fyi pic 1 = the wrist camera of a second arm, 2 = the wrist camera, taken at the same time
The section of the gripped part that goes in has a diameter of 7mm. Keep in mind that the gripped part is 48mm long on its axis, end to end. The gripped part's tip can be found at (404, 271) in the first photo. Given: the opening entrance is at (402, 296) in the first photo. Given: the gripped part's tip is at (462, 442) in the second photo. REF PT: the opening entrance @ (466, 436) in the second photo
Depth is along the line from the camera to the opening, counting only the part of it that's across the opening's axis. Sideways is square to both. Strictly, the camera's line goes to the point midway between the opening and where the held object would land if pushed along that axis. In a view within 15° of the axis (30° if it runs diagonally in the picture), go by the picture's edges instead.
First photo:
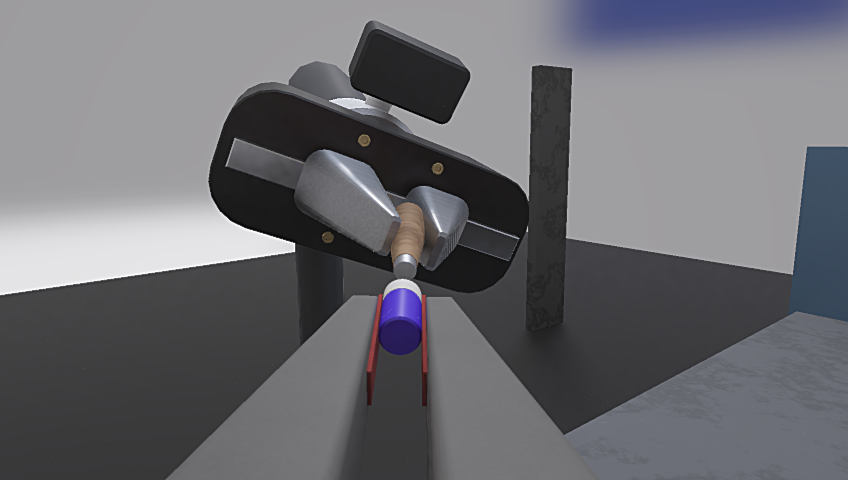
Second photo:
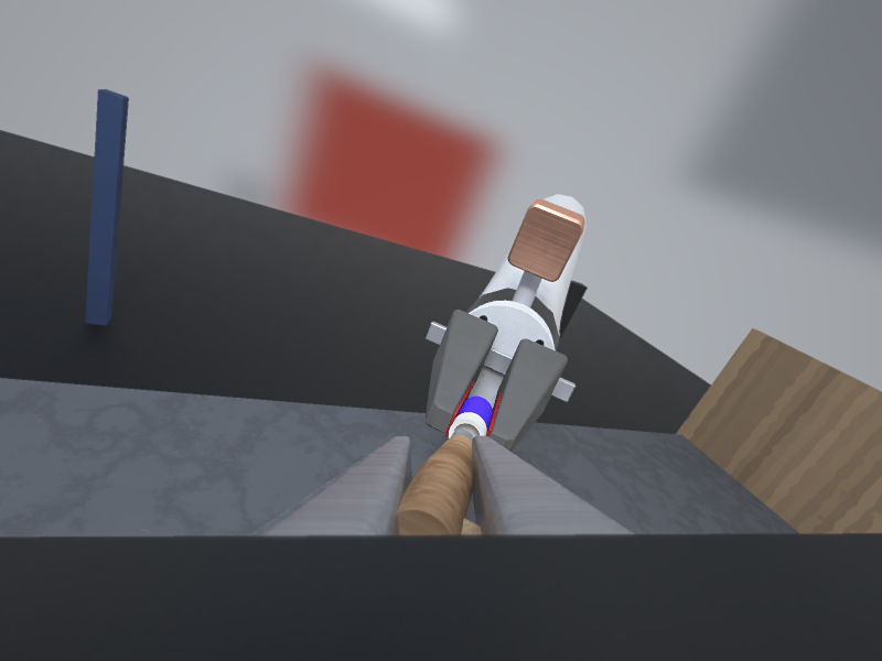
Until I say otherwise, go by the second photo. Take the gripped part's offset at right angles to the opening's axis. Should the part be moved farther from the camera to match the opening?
Yes

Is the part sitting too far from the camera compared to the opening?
No

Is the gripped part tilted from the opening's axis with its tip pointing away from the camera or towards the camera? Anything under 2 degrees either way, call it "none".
away
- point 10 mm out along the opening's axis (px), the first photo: (403, 282)
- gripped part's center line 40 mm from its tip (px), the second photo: (428, 520)
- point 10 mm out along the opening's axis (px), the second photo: (460, 450)
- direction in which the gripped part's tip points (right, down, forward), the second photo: [0.20, -0.09, 0.97]
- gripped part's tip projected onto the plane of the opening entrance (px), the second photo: (469, 426)
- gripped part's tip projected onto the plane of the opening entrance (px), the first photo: (403, 286)
